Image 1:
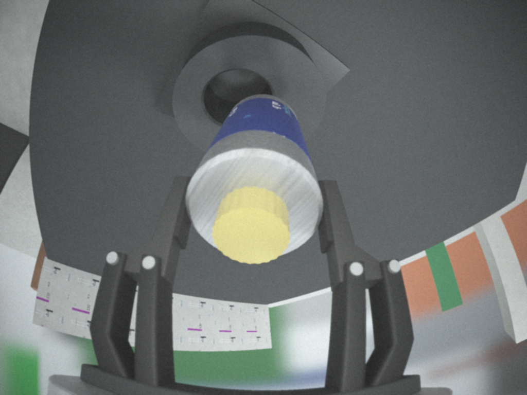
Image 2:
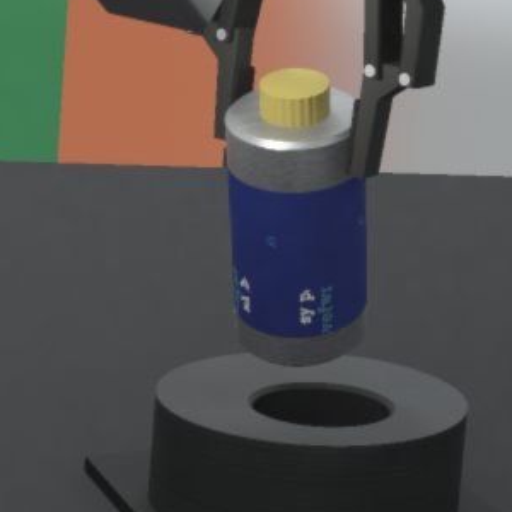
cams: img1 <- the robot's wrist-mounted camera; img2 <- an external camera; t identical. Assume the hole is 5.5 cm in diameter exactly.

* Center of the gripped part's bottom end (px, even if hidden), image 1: (262, 128)
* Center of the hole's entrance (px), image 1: (238, 101)
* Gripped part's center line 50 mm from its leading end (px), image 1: (259, 157)
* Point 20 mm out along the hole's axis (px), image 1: (237, 116)
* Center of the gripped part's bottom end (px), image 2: (302, 330)
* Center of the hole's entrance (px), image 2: (321, 403)
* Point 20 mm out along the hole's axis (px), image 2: (326, 355)
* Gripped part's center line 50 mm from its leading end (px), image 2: (298, 226)
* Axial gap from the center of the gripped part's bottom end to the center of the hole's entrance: 25.0 mm
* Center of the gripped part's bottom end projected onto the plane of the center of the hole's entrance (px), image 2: (297, 389)
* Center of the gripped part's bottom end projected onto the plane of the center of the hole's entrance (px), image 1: (260, 109)
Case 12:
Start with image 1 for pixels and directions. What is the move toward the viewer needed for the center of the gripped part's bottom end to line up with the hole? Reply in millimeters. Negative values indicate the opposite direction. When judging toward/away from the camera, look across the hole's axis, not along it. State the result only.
9.3
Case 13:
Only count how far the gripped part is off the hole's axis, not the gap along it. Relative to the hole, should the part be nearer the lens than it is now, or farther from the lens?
Nearer
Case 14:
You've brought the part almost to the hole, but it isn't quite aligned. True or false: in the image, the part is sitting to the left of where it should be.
False
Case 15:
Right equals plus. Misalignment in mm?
17.4 mm
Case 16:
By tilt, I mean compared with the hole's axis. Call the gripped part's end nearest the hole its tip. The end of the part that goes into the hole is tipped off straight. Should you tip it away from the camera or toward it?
toward
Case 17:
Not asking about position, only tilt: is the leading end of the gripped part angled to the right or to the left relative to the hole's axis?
Right
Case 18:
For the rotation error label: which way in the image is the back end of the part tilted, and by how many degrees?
Left, 6°
